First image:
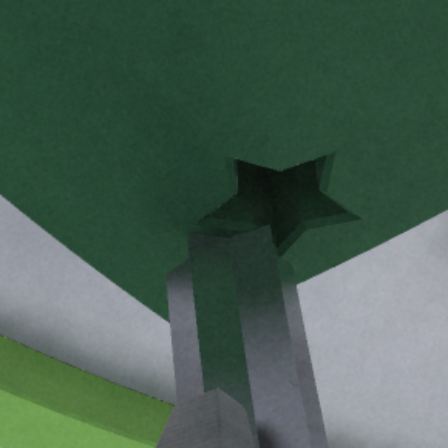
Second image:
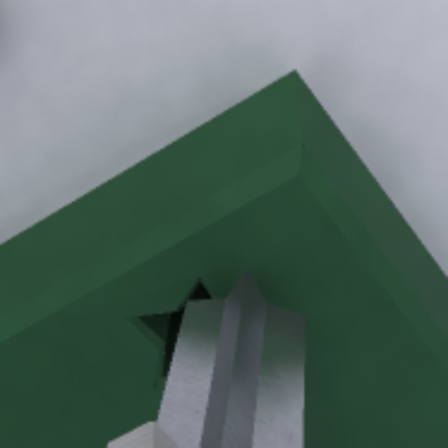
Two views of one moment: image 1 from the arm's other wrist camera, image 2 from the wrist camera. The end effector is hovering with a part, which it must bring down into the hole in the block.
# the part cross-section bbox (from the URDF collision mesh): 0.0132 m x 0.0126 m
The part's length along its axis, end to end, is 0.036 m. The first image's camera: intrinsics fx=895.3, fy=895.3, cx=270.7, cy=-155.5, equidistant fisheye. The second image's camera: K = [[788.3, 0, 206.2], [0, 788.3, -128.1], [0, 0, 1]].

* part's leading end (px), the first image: (228, 252)
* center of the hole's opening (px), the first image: (278, 205)
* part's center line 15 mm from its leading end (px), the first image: (246, 379)
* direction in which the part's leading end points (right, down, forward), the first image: [-0.14, -0.51, 0.85]
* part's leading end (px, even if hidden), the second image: (246, 321)
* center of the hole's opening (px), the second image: (199, 341)
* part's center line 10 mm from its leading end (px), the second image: (236, 390)
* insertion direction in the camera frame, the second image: [0.06, -0.25, 0.97]
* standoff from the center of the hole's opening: 1.9 mm
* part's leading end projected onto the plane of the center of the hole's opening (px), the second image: (246, 307)
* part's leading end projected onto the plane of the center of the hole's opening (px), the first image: (227, 239)

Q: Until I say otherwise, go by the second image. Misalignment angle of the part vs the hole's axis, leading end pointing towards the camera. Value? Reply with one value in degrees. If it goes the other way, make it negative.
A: -6

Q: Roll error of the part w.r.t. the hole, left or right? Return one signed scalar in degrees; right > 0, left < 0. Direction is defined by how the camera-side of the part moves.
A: 0

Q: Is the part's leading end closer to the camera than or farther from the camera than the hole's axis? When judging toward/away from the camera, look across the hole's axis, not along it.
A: closer

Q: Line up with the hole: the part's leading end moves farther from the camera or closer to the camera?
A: farther

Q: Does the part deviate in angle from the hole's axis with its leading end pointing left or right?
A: right

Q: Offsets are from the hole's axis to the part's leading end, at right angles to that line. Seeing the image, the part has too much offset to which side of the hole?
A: The right

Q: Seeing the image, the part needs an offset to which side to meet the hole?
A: The left

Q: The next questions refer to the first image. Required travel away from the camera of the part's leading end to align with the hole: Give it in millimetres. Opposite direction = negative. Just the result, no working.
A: -4.9
